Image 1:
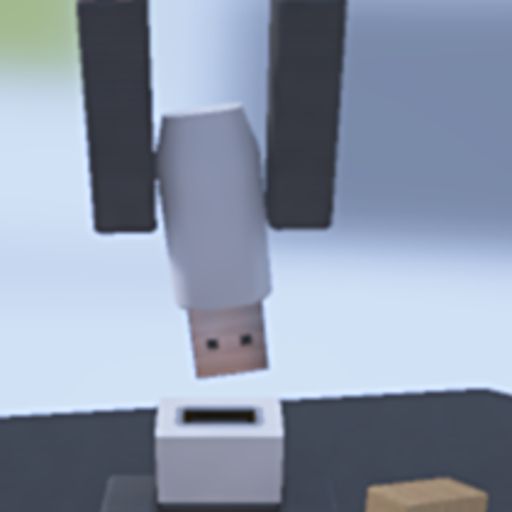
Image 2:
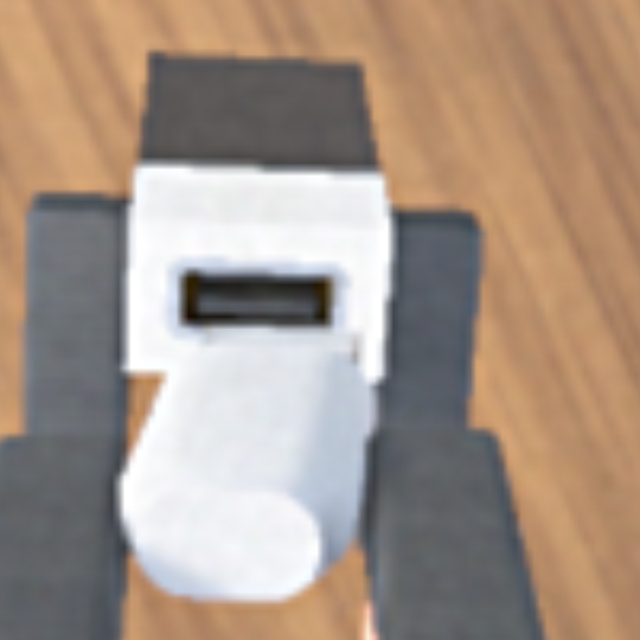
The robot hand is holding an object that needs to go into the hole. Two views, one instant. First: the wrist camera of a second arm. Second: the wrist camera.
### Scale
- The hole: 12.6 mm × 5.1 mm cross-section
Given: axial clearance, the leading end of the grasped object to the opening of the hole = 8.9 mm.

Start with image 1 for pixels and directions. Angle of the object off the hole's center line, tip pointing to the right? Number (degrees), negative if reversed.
+7
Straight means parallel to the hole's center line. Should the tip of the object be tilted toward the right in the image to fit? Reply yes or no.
no
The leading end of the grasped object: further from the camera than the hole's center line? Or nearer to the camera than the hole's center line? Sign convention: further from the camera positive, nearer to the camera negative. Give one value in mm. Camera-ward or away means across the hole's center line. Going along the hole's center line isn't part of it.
-0.7
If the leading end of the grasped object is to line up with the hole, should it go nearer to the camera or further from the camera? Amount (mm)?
0.7 mm further
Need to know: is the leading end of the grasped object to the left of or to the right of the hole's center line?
right
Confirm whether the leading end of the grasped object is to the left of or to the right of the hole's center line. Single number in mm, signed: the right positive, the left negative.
+2.1
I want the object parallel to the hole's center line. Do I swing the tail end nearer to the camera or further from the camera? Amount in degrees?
6° nearer
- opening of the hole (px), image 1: (219, 416)
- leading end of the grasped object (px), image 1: (232, 370)
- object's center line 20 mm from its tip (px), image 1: (217, 248)
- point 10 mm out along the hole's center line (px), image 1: (219, 362)
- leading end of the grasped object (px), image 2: (284, 355)
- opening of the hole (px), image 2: (256, 301)
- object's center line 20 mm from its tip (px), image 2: (258, 440)
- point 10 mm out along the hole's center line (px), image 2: (258, 350)
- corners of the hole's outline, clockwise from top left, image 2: (180, 269), (336, 276), (332, 334), (177, 327)
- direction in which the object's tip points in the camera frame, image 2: [0.12, -0.33, 0.93]
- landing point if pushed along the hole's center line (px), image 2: (281, 311)
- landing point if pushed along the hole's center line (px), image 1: (231, 418)
